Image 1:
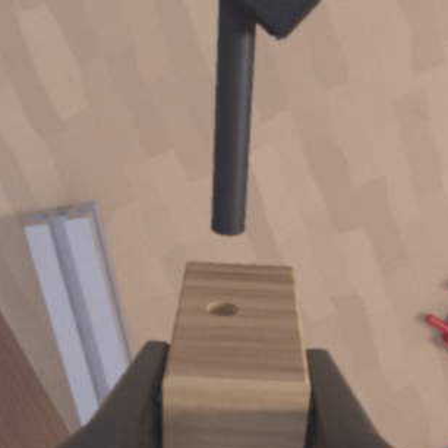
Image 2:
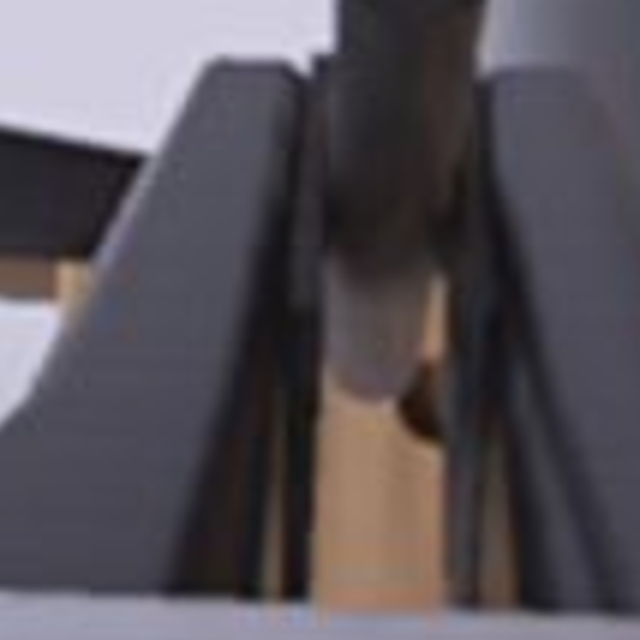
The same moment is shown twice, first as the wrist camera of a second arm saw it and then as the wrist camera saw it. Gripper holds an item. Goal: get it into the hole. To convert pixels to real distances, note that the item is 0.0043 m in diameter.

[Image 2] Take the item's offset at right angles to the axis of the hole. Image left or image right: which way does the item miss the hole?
Image left
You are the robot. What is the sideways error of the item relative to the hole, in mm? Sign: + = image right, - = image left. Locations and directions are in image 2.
-3.5 mm
